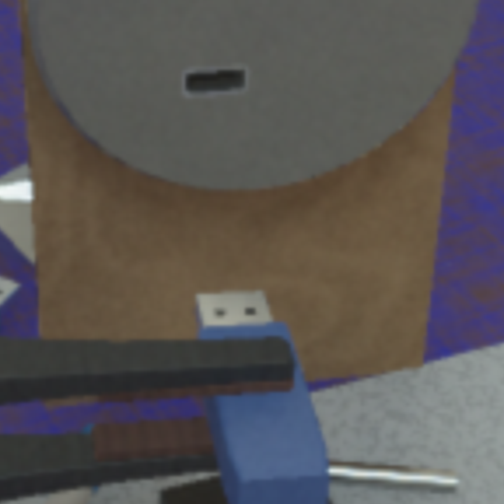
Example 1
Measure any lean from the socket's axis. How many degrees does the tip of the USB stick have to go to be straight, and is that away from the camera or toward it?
3°, toward the camera
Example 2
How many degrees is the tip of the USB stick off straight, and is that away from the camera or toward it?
3°, away from the camera
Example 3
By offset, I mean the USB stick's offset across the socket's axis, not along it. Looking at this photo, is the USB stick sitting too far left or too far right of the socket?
It's sitting too far left.
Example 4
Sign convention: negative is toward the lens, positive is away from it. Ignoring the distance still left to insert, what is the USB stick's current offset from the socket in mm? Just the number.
-4.2
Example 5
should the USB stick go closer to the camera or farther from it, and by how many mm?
farther from the camera, 4.2 mm
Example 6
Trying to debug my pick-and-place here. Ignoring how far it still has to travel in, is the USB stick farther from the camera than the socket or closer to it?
Closer
